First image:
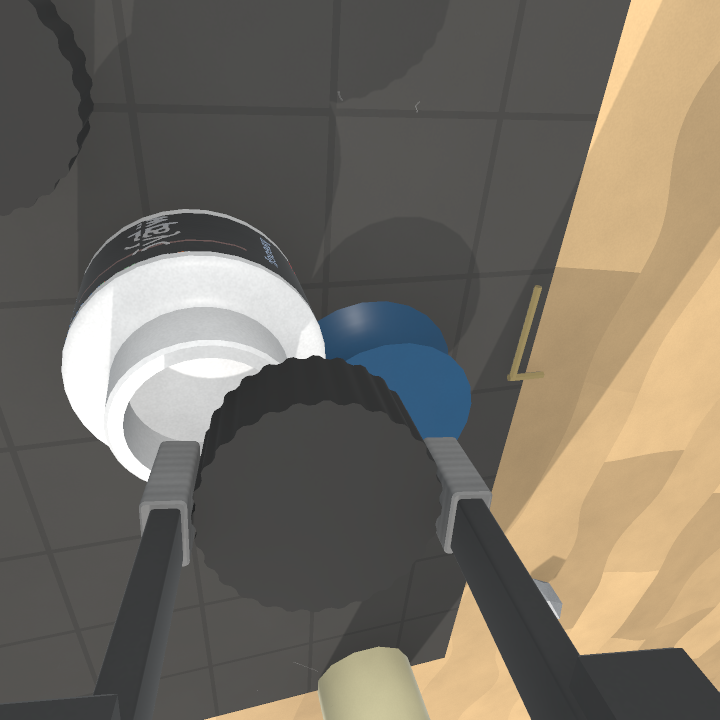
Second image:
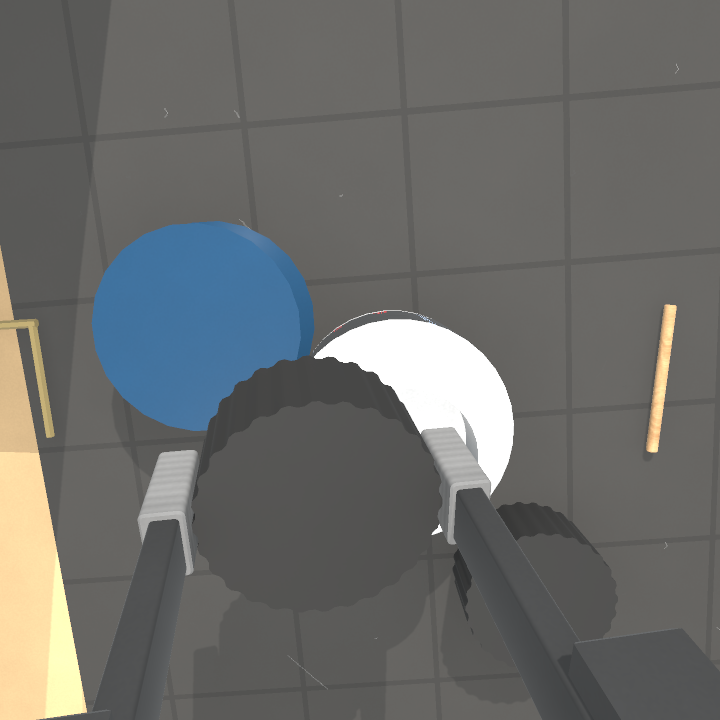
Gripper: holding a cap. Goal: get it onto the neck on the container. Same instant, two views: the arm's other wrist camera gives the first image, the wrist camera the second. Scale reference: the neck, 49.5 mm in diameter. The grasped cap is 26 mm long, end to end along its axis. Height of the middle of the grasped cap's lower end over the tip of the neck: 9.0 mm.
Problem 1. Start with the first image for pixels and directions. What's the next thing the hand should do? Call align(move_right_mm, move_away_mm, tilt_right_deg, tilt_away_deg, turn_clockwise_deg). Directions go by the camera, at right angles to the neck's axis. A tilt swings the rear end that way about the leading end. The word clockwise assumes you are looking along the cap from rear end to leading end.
align(-24.2, -10.0, 6, 13, 0)
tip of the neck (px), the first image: [208, 424]
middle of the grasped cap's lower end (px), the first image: [311, 453]
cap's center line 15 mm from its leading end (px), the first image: [316, 486]
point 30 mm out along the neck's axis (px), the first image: [217, 512]
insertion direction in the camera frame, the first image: [-0.27, -0.54, 0.80]
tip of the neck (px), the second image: [405, 459]
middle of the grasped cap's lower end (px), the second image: [311, 453]
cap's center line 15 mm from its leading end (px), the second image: [316, 486]
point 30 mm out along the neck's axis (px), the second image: [418, 504]
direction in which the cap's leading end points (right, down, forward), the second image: [-0.14, -0.36, 0.92]
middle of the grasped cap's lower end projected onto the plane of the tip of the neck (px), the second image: [313, 442]
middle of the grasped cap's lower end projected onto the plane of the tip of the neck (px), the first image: [304, 431]
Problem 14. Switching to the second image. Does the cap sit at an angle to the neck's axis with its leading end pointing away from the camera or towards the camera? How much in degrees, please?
12 degrees towards
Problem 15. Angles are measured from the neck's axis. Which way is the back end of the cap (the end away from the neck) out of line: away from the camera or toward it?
Away from the camera
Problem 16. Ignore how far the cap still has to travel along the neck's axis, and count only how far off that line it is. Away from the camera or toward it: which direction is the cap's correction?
Away from the camera.
